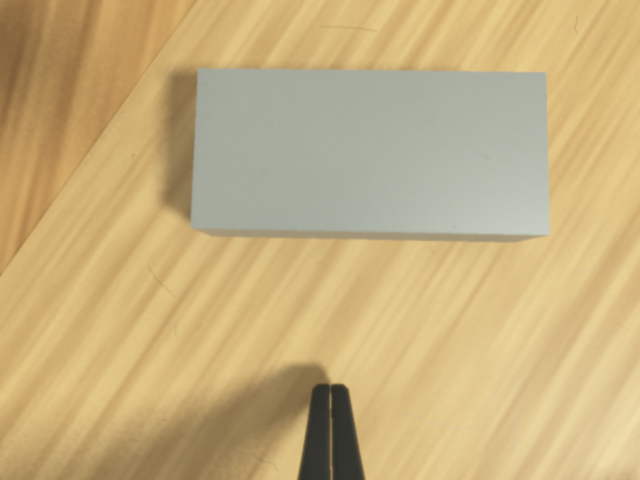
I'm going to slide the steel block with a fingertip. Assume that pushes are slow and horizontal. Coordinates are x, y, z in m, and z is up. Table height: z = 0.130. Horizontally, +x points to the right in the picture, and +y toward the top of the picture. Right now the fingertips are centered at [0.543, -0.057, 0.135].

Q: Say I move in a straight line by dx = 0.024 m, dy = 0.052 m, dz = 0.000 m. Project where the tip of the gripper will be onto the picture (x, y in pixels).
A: [431, 160]

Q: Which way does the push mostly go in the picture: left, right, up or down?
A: up

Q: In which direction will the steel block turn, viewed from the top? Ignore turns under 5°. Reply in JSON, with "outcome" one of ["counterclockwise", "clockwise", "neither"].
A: {"outcome": "counterclockwise"}
